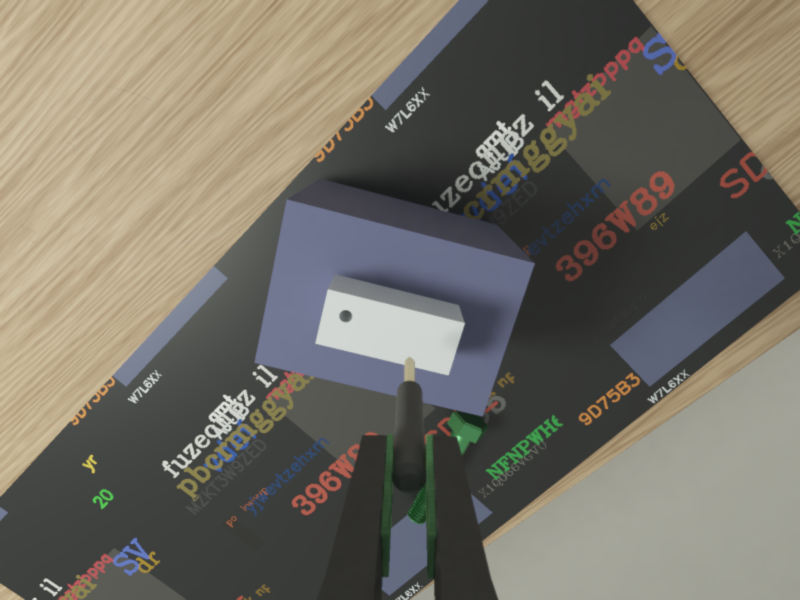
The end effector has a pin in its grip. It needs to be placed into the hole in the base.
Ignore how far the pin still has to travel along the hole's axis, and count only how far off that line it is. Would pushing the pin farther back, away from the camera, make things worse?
Yes

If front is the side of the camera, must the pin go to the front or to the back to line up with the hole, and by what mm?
To the front, 9.3 mm.

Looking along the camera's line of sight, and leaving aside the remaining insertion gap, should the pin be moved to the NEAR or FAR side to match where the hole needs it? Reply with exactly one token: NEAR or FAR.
NEAR

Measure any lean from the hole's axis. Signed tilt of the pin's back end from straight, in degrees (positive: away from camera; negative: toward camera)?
-3°

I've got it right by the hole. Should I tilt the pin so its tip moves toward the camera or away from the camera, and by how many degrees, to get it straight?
Tip toward the camera, 3°

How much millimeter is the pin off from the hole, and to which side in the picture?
29.9 mm to the right

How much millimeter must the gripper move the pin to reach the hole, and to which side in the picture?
29.9 mm to the left
